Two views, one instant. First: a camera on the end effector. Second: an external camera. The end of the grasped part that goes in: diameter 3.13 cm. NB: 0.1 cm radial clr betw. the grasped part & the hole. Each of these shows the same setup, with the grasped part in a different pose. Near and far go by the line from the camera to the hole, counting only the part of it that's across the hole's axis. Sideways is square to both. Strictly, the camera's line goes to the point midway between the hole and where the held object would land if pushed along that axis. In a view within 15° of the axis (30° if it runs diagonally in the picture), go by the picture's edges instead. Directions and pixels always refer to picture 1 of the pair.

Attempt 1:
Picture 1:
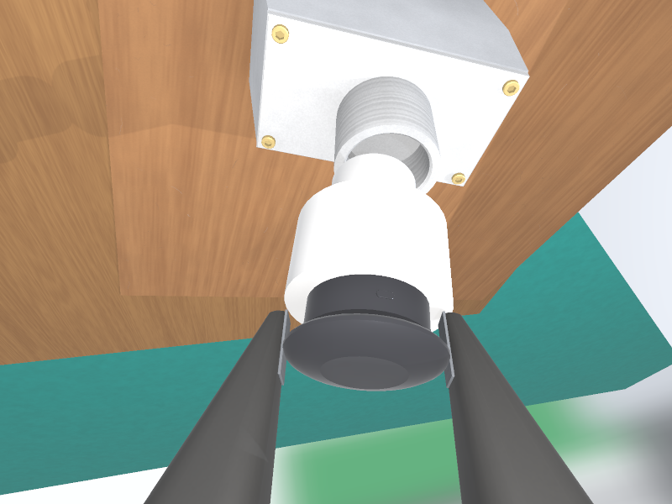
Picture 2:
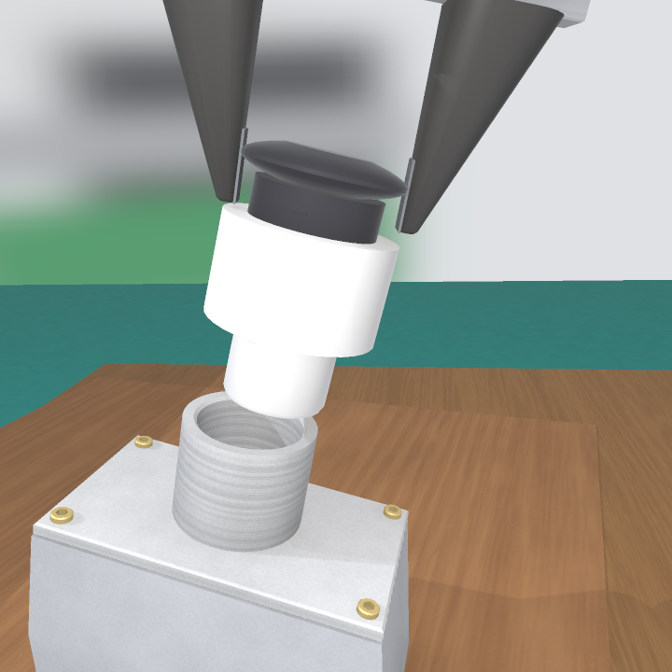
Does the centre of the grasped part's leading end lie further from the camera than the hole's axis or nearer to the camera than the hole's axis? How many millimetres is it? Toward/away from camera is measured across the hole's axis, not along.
3 mm nearer
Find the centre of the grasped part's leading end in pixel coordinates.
[373, 184]
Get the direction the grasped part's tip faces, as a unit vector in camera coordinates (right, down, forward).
[0.08, -0.81, 0.59]

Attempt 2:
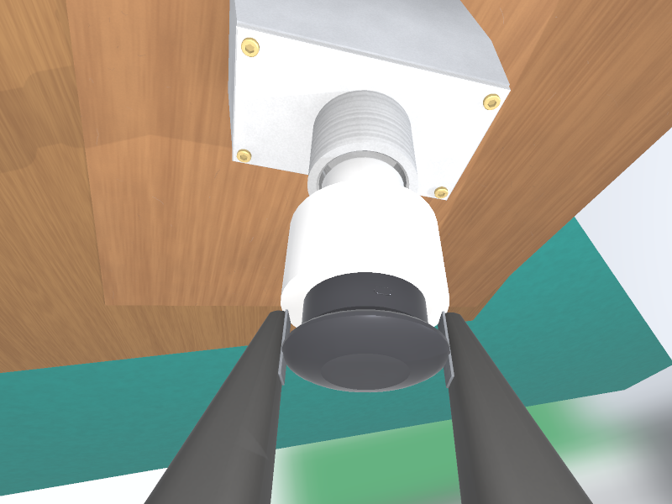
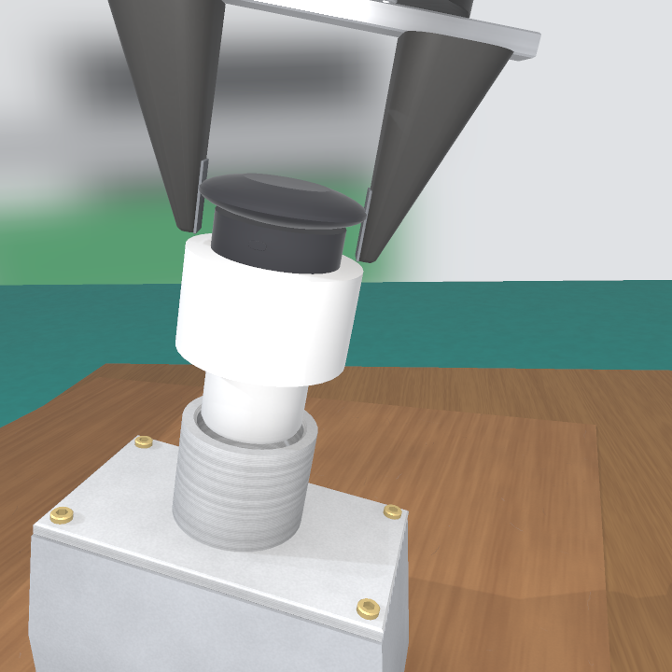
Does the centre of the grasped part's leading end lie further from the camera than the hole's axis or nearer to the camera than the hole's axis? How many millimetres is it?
0 mm
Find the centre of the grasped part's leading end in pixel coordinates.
[362, 188]
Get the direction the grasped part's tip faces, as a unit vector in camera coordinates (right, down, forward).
[0.02, -0.78, 0.62]

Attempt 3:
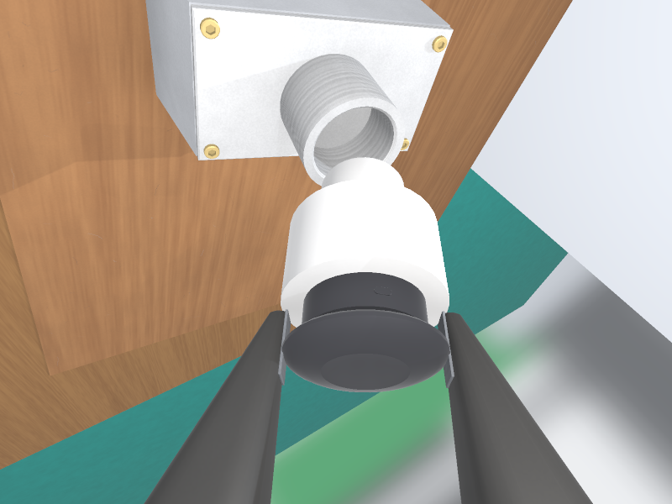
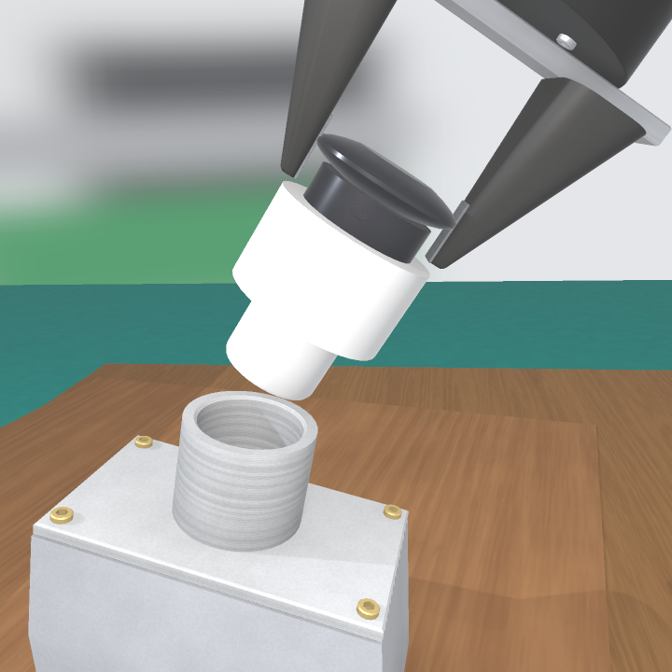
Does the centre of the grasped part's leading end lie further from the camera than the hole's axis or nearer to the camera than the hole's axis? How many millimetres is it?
6 mm further
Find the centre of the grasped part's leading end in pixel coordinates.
[362, 188]
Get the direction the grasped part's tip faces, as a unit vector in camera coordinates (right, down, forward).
[0.02, -0.78, 0.62]

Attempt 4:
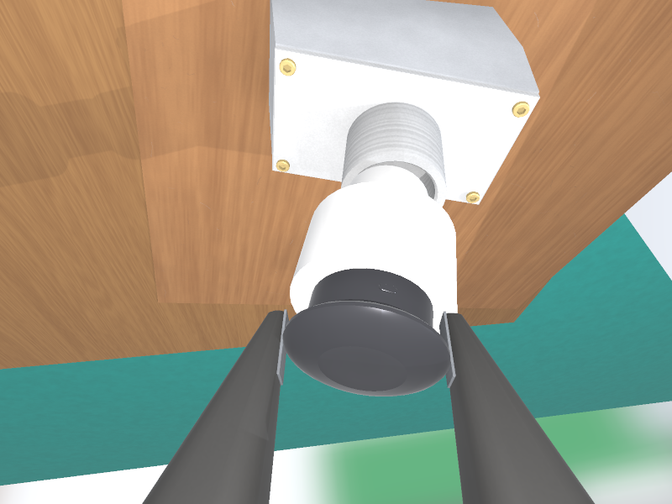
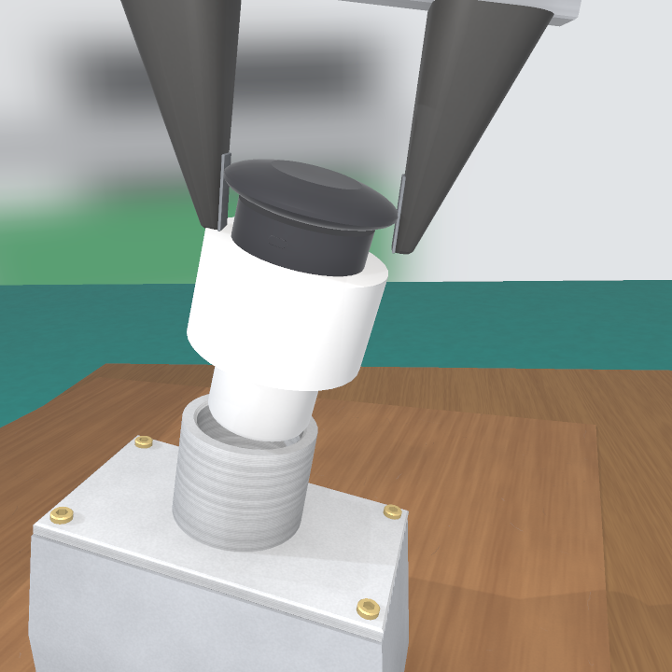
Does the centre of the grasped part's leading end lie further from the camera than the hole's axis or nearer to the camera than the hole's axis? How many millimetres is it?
4 mm nearer
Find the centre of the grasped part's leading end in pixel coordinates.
[387, 197]
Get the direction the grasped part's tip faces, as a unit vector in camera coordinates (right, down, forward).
[0.17, -0.73, 0.67]
